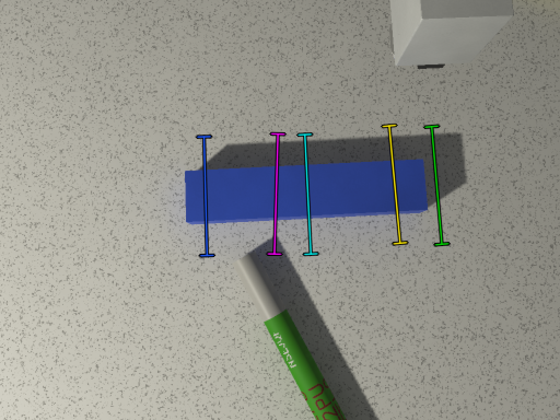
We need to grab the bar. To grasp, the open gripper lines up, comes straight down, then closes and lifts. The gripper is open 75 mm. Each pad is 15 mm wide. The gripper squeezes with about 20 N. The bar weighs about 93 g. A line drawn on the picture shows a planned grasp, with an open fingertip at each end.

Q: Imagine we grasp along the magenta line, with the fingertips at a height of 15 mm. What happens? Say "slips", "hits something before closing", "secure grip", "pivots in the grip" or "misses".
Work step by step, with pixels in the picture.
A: Open fingertips: [274, 253] and [277, 134]
Way in: clear.
The fingers overlap it by 8 mm from their tips.
Width at the pads: 32 mm
Once gripped, the pads press on it about 5° from head-on.
Weight: about 93 g
Center of mass: [305, 192], 18 mm horizontally from the middle of where it's gripped
The pads can hold that.
Answer: secure grip
